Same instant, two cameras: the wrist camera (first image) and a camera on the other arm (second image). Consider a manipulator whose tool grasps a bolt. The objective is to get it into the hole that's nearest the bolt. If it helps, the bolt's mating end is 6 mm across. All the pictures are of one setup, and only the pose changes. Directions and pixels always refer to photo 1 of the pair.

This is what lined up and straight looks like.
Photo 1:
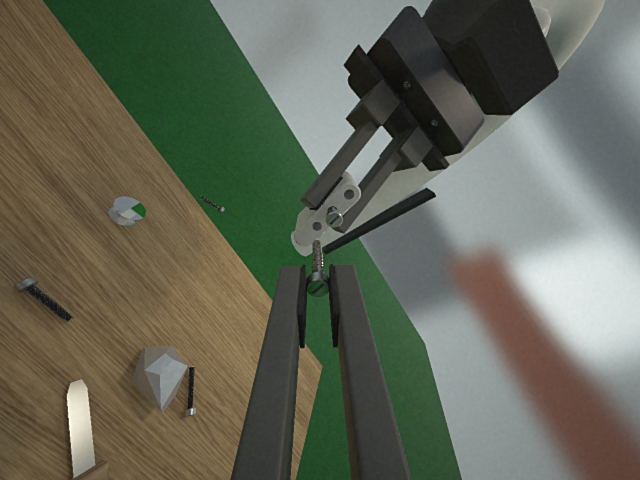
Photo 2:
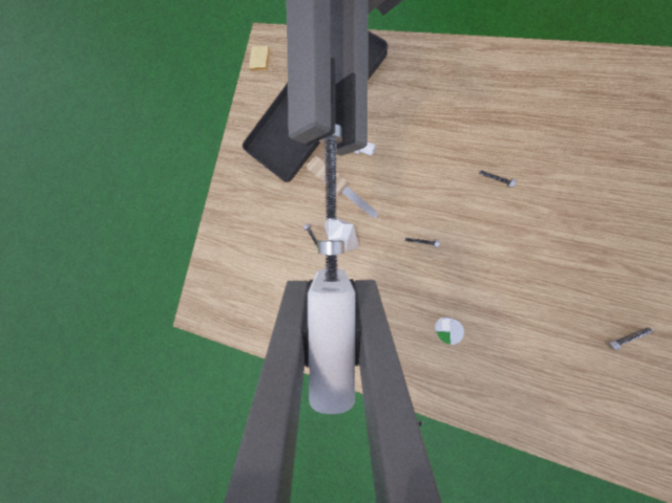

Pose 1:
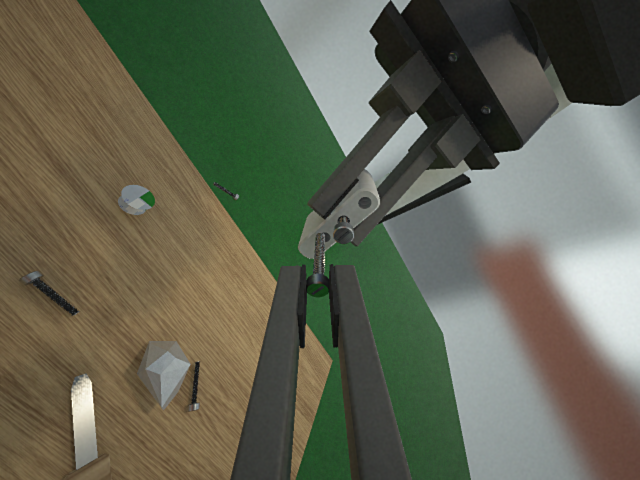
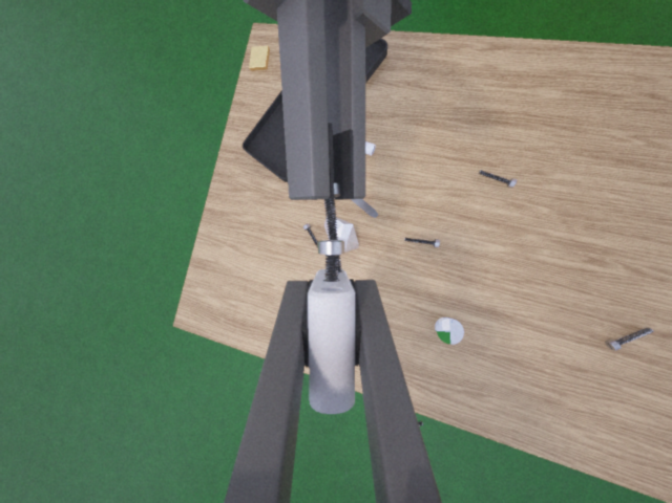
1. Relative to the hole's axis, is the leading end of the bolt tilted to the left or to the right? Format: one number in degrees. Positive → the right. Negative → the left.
-4
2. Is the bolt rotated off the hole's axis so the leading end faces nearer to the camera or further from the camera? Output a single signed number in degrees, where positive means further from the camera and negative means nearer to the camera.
-4
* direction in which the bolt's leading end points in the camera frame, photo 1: [0.03, -0.61, 0.79]
